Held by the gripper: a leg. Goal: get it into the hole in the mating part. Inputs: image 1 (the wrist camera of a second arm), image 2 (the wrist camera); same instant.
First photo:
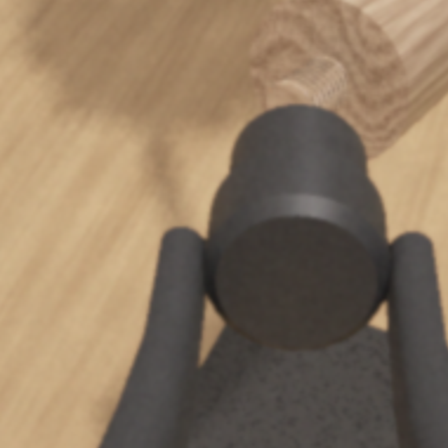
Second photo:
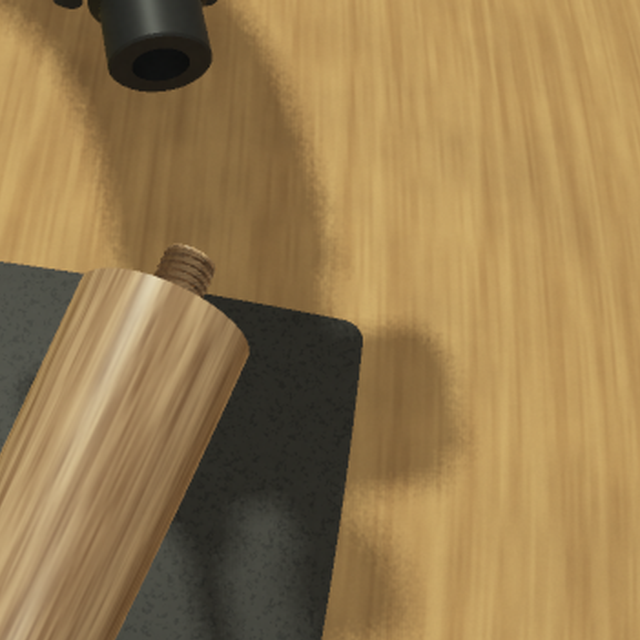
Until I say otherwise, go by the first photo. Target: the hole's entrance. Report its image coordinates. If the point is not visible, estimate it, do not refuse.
(298, 163)
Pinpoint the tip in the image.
(289, 108)
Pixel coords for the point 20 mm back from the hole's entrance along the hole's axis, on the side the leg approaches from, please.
(300, 86)
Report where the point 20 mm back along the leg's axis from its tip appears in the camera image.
(359, 58)
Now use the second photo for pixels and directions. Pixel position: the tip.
(191, 258)
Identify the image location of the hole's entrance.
(160, 65)
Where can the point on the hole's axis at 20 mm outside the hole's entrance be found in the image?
(181, 181)
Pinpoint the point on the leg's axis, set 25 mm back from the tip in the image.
(121, 410)
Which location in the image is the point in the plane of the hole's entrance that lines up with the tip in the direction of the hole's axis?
(164, 92)
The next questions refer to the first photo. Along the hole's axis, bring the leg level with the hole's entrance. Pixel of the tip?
(285, 220)
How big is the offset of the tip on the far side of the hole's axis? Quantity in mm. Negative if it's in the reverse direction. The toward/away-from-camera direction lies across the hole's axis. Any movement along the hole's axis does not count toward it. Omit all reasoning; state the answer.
7.5
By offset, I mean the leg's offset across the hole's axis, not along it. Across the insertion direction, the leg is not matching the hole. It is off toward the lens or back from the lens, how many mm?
Back from the lens, 7.5 mm.
